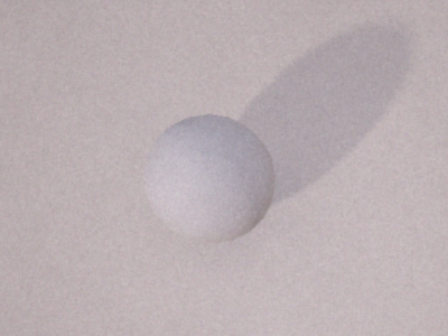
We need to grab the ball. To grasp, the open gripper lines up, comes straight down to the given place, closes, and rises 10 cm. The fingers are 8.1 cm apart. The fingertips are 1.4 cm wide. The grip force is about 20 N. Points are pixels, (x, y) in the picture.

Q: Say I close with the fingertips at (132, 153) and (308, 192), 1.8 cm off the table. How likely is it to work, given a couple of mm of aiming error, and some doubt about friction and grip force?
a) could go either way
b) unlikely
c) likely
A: c
